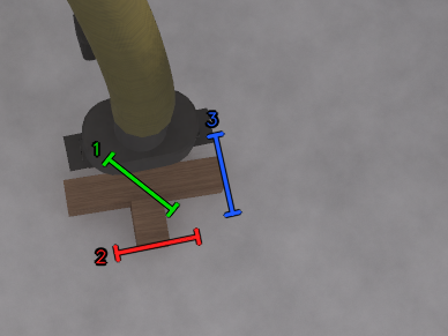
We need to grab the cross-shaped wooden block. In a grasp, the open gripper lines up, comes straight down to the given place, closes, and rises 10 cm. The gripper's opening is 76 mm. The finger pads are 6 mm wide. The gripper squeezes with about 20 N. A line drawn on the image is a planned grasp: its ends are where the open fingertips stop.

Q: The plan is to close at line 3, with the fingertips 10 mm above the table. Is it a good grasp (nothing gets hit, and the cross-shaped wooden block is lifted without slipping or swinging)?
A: No
